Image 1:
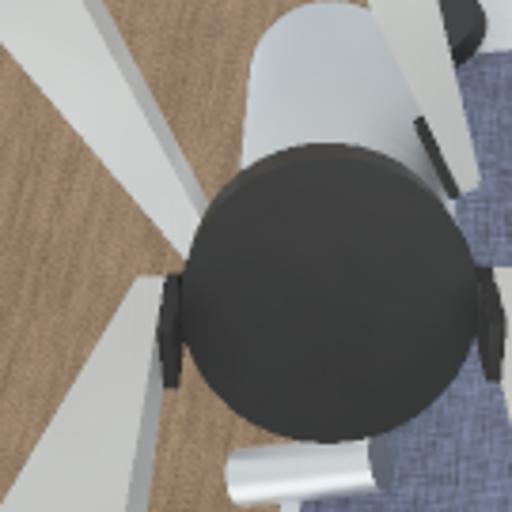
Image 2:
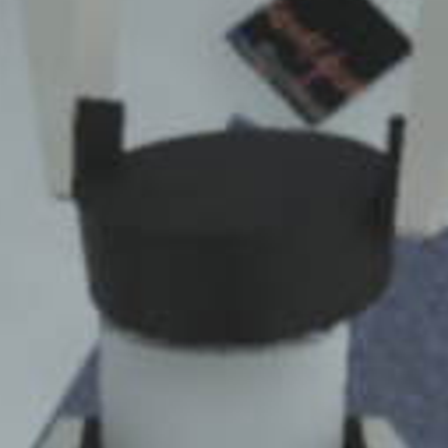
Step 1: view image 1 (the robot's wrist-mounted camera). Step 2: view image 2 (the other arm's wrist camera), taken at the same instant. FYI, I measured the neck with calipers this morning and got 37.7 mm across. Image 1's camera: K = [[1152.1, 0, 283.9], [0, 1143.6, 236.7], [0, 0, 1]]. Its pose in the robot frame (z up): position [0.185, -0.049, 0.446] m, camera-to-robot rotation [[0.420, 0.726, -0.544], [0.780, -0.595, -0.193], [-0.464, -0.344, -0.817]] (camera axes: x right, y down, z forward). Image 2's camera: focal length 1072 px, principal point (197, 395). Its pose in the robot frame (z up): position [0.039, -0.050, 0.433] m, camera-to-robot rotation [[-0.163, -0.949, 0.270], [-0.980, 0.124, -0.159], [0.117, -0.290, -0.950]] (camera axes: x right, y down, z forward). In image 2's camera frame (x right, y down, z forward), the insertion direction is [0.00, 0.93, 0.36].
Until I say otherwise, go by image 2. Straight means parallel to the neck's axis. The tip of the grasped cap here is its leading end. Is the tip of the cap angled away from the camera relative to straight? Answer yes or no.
yes
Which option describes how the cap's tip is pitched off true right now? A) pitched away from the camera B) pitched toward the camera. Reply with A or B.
A
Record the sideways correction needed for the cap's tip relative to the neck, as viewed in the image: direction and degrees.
Left, 4.4°
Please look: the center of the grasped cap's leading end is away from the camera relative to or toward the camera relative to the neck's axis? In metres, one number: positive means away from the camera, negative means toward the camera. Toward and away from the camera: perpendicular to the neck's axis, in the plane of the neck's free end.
-0.009
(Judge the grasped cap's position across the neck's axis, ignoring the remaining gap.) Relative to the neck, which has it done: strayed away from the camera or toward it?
toward
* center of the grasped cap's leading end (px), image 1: (325, 277)
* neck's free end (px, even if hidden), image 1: (359, 295)
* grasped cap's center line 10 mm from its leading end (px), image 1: (328, 295)
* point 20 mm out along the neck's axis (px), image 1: (368, 355)
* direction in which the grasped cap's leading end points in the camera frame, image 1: [0.00, -0.23, 0.97]
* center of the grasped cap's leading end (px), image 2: (239, 275)
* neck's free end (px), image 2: (222, 310)
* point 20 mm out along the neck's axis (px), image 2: (224, 177)
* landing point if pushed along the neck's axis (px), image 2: (238, 327)
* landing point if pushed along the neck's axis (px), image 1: (324, 257)
